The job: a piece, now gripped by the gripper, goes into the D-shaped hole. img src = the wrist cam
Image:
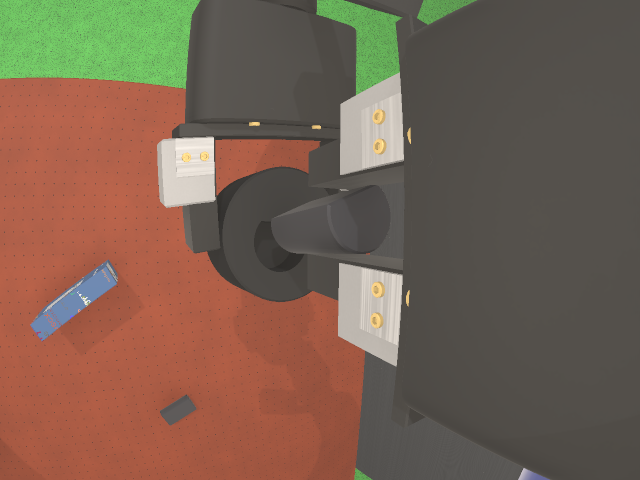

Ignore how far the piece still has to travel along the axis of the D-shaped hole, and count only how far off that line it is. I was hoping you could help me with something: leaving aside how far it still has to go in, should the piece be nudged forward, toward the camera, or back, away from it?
forward

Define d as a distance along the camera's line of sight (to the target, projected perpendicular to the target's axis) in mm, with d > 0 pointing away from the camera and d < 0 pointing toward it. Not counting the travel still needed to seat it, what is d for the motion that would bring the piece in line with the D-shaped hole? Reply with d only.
-2.0

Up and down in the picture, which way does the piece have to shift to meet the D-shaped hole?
Down

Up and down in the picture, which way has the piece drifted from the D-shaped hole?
Up

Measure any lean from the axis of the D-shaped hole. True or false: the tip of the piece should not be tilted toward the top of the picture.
False

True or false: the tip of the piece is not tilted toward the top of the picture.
True

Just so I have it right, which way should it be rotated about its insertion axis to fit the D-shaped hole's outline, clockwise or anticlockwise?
Clockwise

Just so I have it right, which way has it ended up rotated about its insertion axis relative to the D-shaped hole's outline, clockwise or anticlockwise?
Anticlockwise

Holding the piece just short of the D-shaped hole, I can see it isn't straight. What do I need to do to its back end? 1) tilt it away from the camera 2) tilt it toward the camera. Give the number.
1

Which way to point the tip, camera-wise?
Toward the camera.

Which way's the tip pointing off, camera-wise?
Away from the camera.
